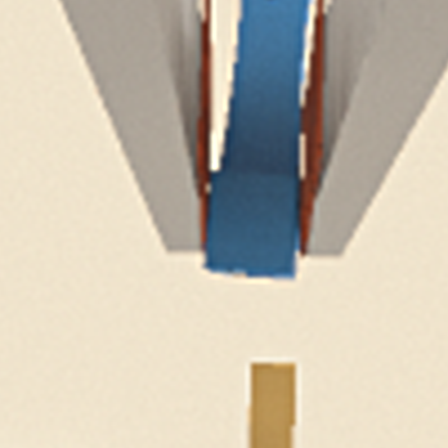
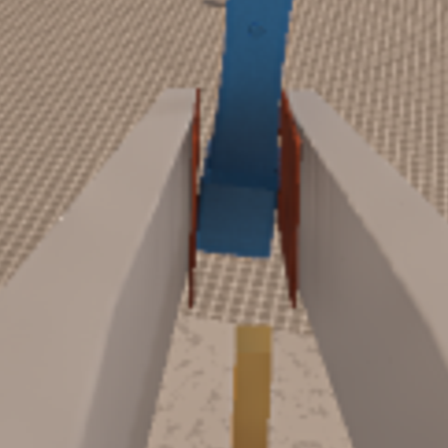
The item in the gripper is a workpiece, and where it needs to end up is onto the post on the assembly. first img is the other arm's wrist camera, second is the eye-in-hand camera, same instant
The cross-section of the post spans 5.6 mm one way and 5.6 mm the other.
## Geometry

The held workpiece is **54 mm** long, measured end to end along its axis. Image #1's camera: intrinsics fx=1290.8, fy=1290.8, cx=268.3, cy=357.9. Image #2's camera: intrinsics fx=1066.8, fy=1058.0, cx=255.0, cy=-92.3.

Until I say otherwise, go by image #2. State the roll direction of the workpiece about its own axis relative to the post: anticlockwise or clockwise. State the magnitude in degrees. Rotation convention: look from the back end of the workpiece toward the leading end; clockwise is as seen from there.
Clockwise, 5.0°

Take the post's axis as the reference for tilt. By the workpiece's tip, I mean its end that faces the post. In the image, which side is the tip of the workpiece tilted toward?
Left

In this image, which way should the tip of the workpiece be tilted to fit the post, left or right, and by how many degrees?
Right, 3.3 degrees

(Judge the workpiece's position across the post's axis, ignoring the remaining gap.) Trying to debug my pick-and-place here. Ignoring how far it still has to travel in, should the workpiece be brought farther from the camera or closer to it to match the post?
Closer

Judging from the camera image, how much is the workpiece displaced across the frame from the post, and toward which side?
4 mm toward the left
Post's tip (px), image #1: [273, 363]
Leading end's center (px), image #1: [250, 274]
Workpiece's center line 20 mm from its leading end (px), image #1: [264, 127]
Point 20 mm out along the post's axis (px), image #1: [278, 206]
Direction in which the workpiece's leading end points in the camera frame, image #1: [-0.09, 1.00, 0.01]
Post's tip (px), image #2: [254, 338]
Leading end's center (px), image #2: [234, 232]
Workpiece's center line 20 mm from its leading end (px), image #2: [246, 125]
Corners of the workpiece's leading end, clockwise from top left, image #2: [201, 205], [273, 214], [270, 261], [193, 252]
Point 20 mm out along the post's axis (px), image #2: [258, 232]
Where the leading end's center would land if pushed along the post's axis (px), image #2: [232, 290]
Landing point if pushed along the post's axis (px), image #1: [247, 360]
